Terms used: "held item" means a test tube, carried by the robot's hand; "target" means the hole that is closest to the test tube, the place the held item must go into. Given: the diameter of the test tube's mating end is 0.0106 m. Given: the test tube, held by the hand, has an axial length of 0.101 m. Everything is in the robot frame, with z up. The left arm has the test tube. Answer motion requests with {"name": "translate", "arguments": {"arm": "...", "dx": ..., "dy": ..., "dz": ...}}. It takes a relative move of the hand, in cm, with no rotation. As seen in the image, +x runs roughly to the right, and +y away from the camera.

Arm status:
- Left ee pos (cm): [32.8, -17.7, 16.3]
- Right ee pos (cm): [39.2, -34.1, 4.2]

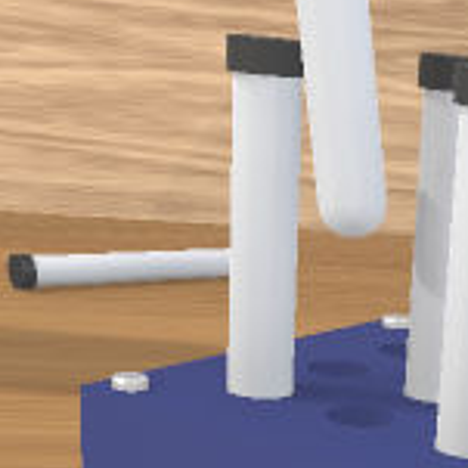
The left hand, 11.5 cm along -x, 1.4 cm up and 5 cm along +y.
{"name": "translate", "arguments": {"arm": "left", "dx": -11.5, "dy": 5.0, "dz": 1.4}}
